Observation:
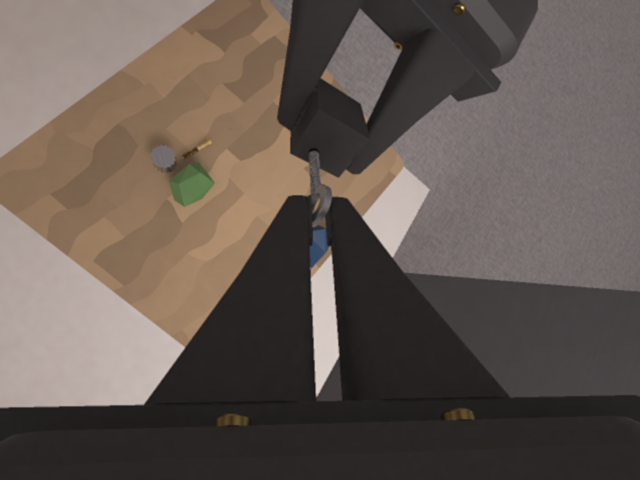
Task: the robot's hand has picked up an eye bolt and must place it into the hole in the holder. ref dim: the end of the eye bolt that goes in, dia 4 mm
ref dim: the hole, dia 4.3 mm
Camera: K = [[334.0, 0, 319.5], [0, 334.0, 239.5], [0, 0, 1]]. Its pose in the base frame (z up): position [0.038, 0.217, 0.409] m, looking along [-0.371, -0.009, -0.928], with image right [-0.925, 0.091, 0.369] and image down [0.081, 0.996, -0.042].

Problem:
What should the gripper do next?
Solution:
It's lined up and straight, so push it straight in.
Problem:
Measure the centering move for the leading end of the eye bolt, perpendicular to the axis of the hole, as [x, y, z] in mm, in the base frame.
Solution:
[0.0, 0.0, 0.0]
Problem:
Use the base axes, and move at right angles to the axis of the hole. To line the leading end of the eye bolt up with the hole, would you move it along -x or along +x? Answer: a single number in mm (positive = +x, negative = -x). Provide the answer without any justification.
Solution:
0.0
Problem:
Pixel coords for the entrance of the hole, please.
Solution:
(313, 152)
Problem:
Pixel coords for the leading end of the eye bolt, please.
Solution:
(313, 154)
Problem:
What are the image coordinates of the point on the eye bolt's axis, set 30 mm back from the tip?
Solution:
(316, 206)
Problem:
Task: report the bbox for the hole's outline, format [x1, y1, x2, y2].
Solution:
[308, 147, 319, 157]
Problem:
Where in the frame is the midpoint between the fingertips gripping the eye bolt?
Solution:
(317, 199)
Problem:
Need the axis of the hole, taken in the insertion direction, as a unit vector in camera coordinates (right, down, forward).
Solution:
[-0.05, -0.74, 0.67]
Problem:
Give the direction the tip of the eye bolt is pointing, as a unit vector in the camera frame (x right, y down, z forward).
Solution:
[-0.05, -0.74, 0.67]
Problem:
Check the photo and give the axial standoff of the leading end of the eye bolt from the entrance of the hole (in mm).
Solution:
1.6 mm
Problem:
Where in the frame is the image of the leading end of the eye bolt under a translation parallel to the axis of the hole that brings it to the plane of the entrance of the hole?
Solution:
(313, 152)
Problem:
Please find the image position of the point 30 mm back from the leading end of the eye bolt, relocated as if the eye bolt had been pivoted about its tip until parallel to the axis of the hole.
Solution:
(316, 206)
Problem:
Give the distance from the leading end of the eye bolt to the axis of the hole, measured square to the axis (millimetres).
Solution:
0.0 mm
